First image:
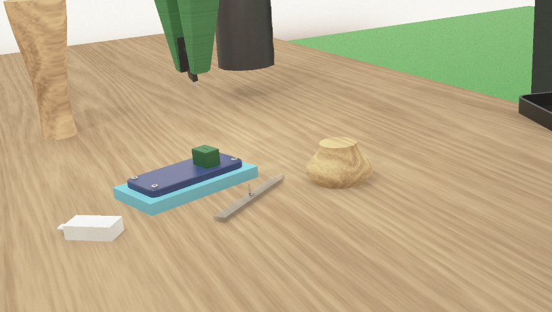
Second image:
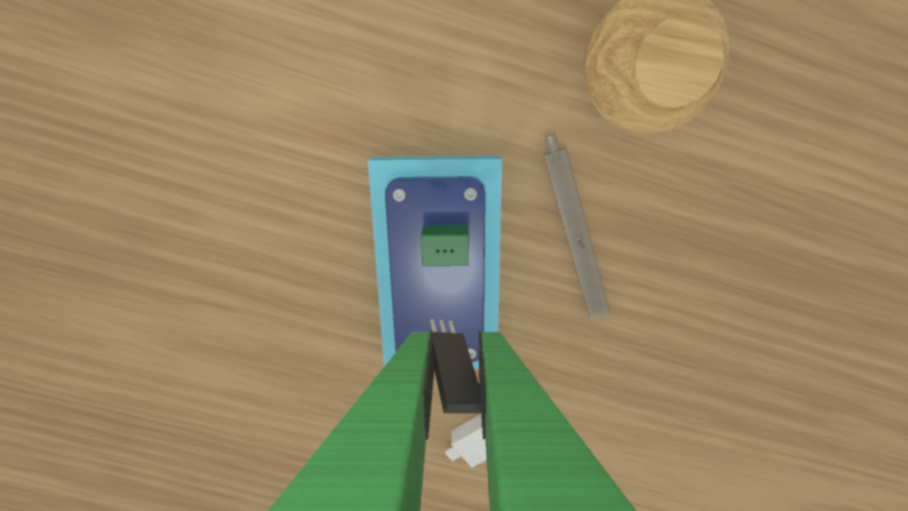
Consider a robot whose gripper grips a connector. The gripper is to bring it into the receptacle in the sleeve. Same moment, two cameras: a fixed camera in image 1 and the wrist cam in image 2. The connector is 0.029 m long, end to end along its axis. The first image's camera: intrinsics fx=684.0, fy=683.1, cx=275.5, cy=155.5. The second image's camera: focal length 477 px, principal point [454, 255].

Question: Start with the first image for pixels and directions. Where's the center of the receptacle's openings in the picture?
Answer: [205, 148]

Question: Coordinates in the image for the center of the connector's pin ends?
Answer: [194, 86]

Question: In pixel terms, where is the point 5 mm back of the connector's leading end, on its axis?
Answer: [193, 80]

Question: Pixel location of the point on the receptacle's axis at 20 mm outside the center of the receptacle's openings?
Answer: [201, 121]

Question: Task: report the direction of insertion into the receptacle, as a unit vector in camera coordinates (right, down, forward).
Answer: [0.08, 0.95, 0.31]

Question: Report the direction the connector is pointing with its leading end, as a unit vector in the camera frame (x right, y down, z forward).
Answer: [0.10, 0.81, 0.58]

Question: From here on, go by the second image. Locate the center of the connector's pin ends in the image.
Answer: [441, 321]

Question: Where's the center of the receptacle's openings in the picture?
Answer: [444, 251]

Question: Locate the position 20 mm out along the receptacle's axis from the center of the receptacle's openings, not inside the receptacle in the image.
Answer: [443, 273]

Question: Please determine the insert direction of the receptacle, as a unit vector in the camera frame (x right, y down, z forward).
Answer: [0.01, -0.36, 0.93]

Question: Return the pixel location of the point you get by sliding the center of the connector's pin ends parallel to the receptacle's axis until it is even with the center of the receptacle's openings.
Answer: [446, 258]

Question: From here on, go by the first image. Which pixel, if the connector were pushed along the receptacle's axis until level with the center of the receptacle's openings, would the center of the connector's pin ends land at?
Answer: [202, 149]

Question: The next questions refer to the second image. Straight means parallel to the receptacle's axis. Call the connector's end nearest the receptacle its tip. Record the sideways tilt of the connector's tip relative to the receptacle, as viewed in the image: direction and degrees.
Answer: Left, 13°

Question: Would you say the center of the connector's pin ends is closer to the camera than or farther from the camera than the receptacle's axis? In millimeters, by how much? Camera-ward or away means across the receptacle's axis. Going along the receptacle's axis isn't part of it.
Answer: Farther, 2.7 mm

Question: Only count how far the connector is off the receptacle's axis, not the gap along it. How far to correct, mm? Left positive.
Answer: 0.7 mm

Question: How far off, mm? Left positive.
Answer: -0.7 mm

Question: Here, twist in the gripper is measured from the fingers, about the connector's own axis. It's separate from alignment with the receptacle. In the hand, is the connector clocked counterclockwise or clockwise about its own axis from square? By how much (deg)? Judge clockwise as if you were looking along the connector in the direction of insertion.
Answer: Clockwise, 15 deg

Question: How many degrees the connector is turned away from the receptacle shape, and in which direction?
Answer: 14° clockwise

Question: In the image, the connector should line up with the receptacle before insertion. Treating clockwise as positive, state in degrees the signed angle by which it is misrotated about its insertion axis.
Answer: +14°

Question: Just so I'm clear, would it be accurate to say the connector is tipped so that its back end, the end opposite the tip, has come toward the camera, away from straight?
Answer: No
